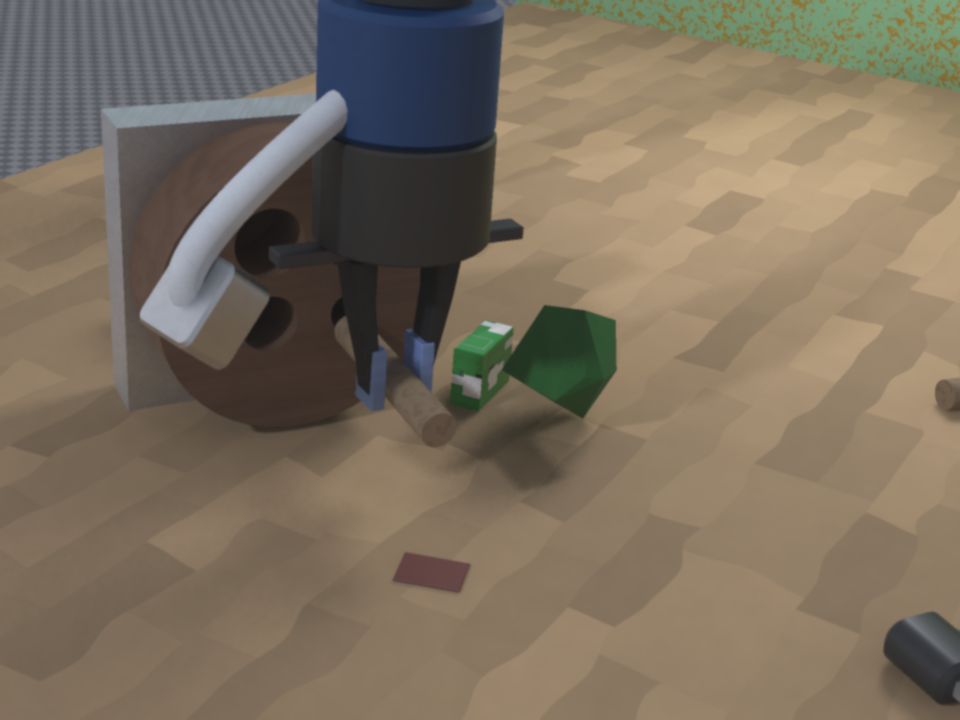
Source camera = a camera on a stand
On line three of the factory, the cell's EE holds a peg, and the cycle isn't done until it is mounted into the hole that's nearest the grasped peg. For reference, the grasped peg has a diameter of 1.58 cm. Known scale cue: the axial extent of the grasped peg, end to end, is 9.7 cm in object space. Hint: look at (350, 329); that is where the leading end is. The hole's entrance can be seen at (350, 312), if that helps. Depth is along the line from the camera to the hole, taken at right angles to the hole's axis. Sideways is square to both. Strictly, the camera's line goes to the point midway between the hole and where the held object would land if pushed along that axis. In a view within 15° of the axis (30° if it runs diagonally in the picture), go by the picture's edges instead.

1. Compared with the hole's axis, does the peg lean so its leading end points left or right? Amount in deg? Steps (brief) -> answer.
Leading end at (350, 329)
50 mm back along its center line: (393, 378)
If it were straight, that would be at (394, 378)
The difference has a component of 1.1 px left
At about 2.32 px/mm, that's 1.1 / 2.32 = 0.5 mm
Its tail end leans asin(0.5 / 50) = 1° that way, so its leading end points right
=> 1° right

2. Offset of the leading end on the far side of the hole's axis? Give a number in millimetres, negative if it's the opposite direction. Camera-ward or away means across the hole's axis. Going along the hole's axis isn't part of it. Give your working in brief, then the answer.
Leading end at (350, 329), hole at (350, 312)
Gap along the axis ≈ 1.7 mm
Pushed straight in, it lands at (349, 328)
Its miss has a component of 11.1 px to the far side
Scale that way ≈ 1.82 px/mm
Offset = 11.1 / 1.82 = 6.1 mm
=> +6.1
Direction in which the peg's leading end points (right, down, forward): [-0.44, -0.44, 0.78]
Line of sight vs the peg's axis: 34°
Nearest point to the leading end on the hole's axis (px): (351, 313)
